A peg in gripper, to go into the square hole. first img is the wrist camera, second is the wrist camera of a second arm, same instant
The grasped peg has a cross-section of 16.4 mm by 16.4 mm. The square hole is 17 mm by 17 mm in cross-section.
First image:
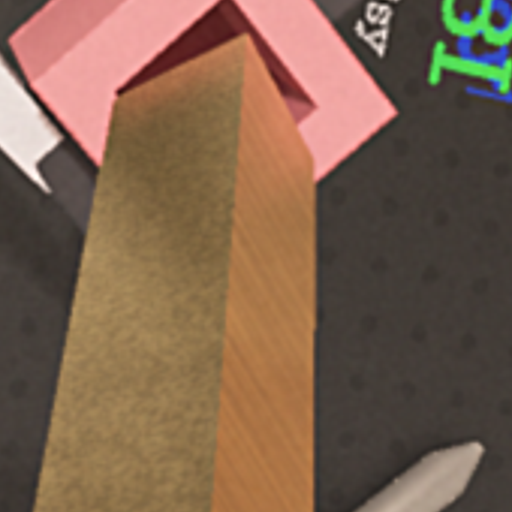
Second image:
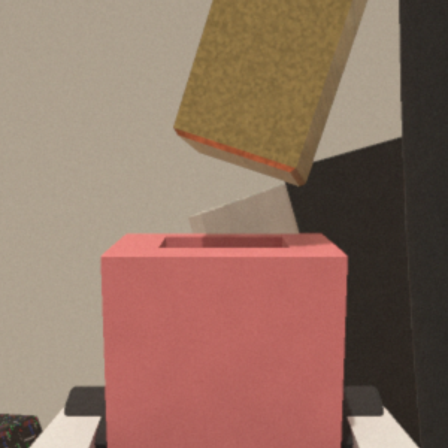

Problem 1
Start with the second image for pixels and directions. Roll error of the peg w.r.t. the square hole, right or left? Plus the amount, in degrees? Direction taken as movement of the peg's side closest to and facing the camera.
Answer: Left, 10°
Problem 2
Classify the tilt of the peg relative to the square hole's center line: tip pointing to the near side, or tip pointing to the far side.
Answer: Near side
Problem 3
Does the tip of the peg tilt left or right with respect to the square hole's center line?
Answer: Left
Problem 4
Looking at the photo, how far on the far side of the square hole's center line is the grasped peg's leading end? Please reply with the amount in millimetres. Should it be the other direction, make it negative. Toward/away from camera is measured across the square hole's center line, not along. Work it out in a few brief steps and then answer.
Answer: The second image: tip at [241, 161], square hole at [224, 242]
The first image: tip at [214, 127], square hole at [216, 99]
Let g be the gap along the axis, d the offset away from the second image's camera, and s the offset to the right in the second image
s ≈ 2.3 mm
In the second image it looks 10.5 mm out along the axis: 1.0 g + 0.09 d = 10.5
In the first image it looks 1.9 mm out along the axis: 0.22 g + 0.97 d - 0.12 s = 1.9
Solving: g = 10.5 mm, d = -0.1 mm
Final answer: -0.1
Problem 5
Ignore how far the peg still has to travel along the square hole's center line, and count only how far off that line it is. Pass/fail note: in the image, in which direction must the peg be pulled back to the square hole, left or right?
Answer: Left
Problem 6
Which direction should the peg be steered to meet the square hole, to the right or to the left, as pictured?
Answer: It should be steered to the left.
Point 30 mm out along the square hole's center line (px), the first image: [263, 145]
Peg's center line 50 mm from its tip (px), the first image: [191, 368]
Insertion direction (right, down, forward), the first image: [-0.13, -0.40, 0.91]
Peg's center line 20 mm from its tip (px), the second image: [290, 10]
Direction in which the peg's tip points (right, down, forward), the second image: [-0.32, 0.93, 0.19]
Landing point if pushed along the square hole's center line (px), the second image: [240, 242]
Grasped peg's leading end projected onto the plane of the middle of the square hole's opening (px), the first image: [200, 112]
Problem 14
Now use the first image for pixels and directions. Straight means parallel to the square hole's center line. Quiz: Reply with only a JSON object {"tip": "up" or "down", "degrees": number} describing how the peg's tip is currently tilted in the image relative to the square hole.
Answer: {"tip": "up", "degrees": 16}
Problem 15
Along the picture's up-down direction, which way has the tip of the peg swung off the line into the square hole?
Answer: Upward
